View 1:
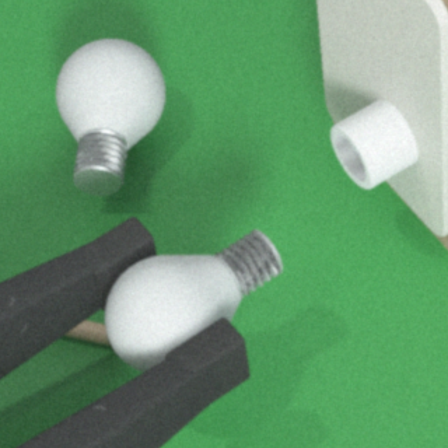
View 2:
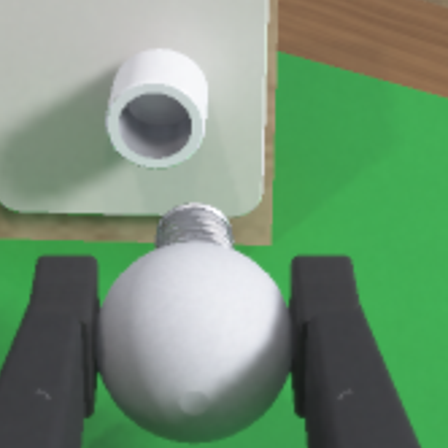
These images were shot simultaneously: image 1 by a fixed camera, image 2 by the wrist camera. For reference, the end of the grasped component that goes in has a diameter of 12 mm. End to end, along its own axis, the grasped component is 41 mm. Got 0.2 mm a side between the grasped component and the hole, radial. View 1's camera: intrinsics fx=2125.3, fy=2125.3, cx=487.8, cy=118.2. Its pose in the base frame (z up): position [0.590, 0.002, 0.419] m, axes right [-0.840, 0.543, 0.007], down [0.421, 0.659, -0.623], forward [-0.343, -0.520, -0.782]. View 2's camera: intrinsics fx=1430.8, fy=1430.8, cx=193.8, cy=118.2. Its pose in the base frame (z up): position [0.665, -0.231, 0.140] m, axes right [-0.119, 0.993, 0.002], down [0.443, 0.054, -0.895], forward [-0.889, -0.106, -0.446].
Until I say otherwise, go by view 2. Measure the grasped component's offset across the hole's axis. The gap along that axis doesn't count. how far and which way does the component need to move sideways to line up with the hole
8.2 mm left
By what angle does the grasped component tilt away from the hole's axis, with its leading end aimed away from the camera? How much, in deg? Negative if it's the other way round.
0
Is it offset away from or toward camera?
Away
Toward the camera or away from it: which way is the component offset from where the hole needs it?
Away
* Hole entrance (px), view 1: (350, 158)
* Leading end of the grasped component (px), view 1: (268, 250)
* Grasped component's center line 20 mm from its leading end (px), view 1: (194, 298)
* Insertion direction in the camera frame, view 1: [0.80, -0.47, 0.38]
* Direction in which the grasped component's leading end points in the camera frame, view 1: [0.77, -0.50, 0.40]
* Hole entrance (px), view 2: (155, 126)
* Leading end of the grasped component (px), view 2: (194, 234)
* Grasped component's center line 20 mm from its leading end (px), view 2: (194, 309)
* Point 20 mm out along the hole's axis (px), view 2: (146, 184)
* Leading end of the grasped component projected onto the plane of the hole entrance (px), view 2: (201, 148)
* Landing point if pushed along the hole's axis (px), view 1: (370, 190)
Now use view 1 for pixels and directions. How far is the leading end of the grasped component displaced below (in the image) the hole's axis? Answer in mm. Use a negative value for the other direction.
8.8
